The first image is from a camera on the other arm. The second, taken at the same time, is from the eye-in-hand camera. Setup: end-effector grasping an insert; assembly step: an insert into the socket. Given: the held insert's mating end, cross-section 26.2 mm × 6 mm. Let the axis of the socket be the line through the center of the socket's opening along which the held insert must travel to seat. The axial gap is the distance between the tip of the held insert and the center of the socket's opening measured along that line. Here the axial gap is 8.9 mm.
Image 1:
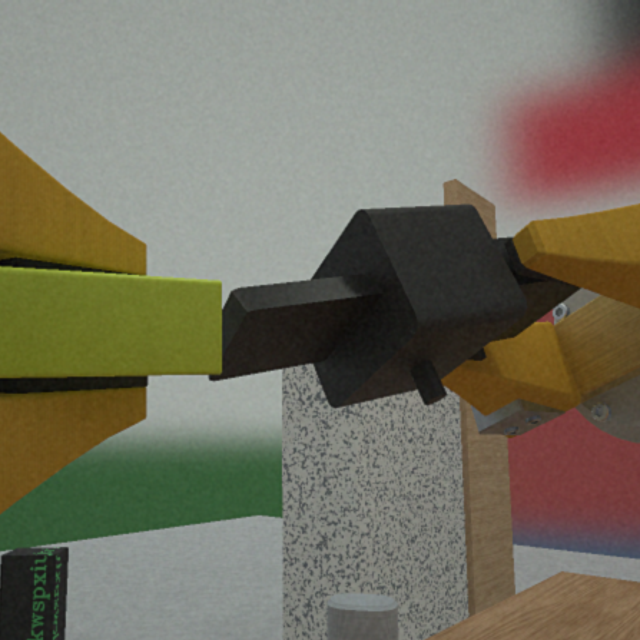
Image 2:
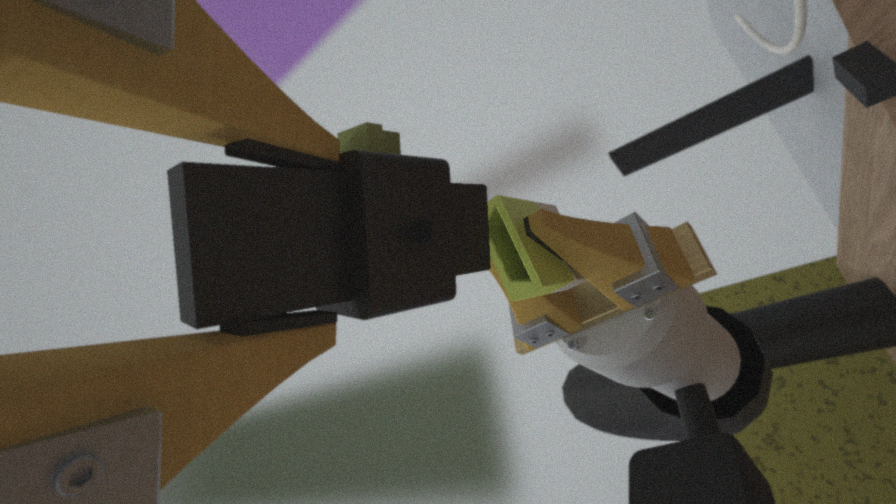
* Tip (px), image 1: (221, 335)
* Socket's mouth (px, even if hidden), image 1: (183, 331)
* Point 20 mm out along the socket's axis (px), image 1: (297, 333)
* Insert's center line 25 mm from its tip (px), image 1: (342, 317)
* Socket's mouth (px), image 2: (505, 247)
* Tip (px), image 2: (481, 227)
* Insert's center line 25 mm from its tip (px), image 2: (421, 231)
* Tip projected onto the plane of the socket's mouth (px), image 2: (496, 228)
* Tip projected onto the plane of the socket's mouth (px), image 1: (170, 334)
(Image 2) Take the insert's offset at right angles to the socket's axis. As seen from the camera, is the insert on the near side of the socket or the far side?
far
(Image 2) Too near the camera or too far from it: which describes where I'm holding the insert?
Too far from it.
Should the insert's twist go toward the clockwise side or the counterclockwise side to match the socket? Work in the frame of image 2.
counterclockwise
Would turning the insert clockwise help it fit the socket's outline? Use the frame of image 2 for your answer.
No.
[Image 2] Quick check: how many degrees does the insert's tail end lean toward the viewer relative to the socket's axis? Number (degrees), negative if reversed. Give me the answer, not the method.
-8
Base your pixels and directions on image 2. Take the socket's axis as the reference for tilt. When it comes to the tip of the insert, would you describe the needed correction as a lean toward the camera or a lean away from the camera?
Away
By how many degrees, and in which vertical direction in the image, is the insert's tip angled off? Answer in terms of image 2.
4° up
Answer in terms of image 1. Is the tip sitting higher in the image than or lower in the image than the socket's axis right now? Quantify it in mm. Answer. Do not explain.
0.4 mm lower
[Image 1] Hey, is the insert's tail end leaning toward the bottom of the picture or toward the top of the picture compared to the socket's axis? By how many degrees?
9° up
